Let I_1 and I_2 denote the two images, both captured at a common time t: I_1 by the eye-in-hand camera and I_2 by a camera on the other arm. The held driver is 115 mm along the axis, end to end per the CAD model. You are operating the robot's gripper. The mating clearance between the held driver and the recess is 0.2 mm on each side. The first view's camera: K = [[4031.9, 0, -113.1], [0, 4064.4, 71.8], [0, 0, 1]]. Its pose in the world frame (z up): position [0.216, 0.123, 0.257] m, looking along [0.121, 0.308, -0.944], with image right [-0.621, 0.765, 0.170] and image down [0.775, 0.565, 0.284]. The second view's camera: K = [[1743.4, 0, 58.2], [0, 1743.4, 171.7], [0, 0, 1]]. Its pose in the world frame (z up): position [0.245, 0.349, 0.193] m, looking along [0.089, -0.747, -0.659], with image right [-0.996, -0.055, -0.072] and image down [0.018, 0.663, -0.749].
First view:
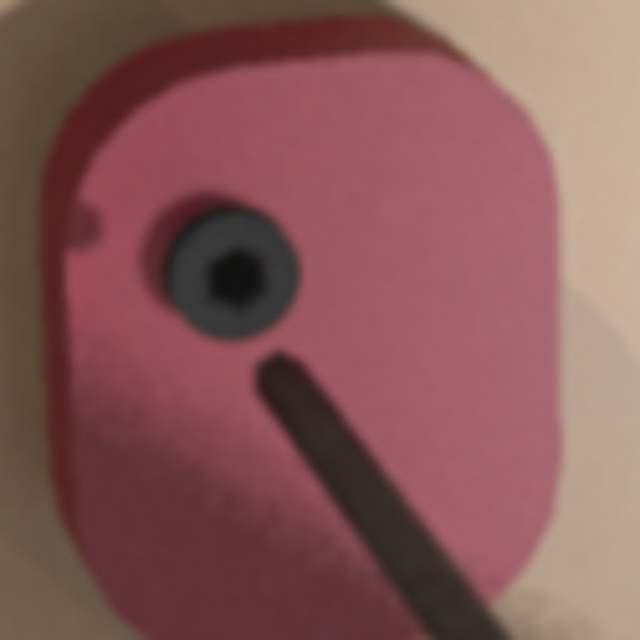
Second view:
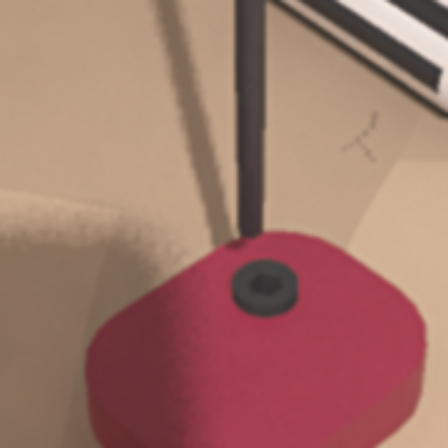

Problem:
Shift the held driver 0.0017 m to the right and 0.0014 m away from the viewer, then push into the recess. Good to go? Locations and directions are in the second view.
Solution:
Yes. It's already straight, so go ahead.
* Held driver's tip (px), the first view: [277, 374]
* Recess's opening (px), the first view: [236, 279]
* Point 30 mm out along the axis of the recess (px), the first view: [395, 489]
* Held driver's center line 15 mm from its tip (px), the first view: [357, 483]
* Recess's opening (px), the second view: [265, 282]
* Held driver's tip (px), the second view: [250, 231]
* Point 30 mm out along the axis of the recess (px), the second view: [267, 67]
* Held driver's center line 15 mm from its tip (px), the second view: [250, 123]
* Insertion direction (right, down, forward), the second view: [0.07, 0.75, 0.66]
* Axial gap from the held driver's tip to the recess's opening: 0.0090 m
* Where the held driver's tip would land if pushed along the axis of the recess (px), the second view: [250, 290]
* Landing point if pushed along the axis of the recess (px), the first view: [234, 316]
